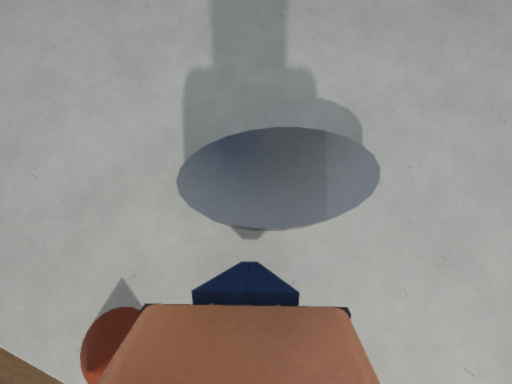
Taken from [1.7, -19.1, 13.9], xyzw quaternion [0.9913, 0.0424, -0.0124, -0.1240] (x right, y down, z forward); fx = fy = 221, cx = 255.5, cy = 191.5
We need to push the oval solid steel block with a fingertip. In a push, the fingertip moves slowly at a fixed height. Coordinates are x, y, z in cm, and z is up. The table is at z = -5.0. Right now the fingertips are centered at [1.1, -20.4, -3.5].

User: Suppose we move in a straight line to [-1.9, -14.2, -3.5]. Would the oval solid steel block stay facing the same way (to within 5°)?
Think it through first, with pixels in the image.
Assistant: The push goes from [249, 265] to [221, 183].
In the image, it goes mostly up.
The center of mass is at [276, 180].
The push's line passes left of the center of mass.
Pushing up, left of the center of mass, turns it clockwise.
Answer: No

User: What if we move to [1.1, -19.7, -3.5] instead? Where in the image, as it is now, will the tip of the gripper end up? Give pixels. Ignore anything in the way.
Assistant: [250, 255]

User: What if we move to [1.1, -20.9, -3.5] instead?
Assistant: [249, 271]
